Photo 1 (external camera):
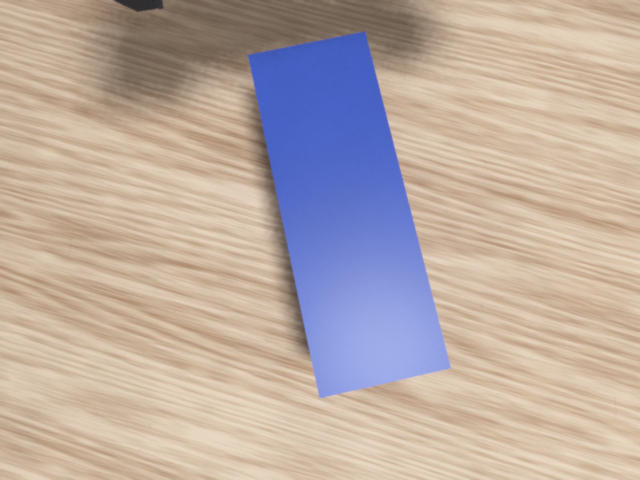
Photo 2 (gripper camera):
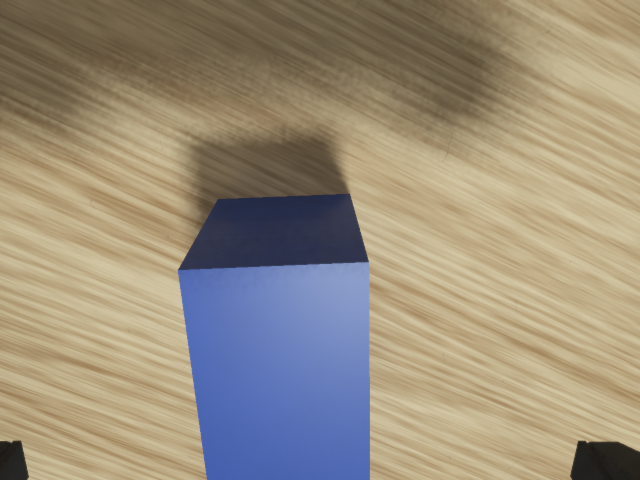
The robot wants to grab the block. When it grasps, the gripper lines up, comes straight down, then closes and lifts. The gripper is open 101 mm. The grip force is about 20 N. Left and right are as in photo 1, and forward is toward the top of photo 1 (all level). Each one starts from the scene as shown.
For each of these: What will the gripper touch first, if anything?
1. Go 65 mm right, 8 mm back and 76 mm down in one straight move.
The block
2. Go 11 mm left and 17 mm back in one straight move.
Nothing
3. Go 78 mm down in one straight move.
Nothing
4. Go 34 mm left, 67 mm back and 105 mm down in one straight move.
The block
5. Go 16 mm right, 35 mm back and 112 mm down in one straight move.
The block
